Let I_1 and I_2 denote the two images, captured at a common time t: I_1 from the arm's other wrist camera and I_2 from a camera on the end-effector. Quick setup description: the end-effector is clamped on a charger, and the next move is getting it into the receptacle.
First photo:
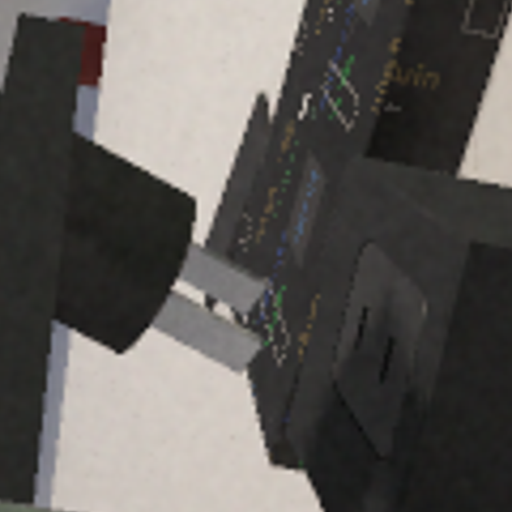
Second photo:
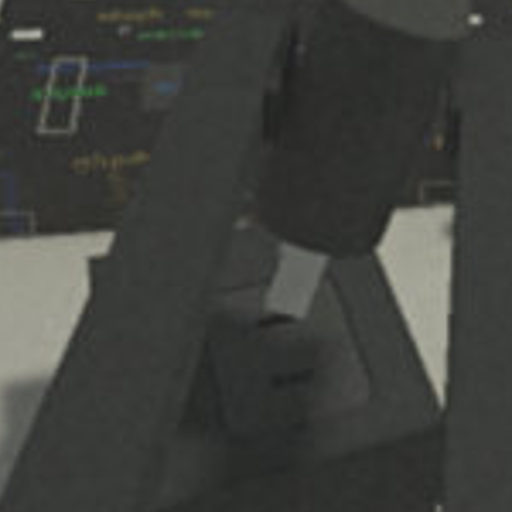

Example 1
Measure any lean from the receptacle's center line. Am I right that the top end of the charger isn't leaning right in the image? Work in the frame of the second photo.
No

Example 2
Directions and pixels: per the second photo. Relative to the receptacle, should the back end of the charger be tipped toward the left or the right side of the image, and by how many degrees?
Toward the left side, 16 degrees

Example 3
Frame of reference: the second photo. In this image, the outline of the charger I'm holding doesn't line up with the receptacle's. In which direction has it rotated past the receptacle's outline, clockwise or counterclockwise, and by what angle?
Clockwise, 23°.

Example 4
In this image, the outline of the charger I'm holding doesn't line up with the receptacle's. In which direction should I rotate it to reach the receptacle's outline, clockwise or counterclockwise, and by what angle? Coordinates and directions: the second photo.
Counterclockwise, 23°.

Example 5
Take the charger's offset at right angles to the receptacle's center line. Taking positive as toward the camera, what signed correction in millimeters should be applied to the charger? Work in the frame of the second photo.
-3.1 mm

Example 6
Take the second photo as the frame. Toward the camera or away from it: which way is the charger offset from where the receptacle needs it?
Toward

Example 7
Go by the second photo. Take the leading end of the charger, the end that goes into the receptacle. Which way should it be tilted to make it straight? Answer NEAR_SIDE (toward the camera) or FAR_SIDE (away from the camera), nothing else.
FAR_SIDE

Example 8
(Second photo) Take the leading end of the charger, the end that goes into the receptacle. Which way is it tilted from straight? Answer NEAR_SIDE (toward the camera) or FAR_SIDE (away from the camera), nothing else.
NEAR_SIDE
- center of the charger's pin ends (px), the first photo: [256, 327]
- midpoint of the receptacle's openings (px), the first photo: [373, 342]
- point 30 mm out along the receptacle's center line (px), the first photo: [177, 305]
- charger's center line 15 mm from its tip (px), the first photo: [165, 278]
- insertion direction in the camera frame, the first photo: [0.97, 0.20, 0.09]
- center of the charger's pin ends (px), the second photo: [290, 284]
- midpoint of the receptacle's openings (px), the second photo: [283, 348]
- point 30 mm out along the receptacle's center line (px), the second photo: [286, 218]
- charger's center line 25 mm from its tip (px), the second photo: [338, 157]
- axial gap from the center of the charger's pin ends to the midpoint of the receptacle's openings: 18.7 mm
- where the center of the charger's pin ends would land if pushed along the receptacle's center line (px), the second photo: [288, 363]
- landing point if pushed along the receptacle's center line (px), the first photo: [380, 350]
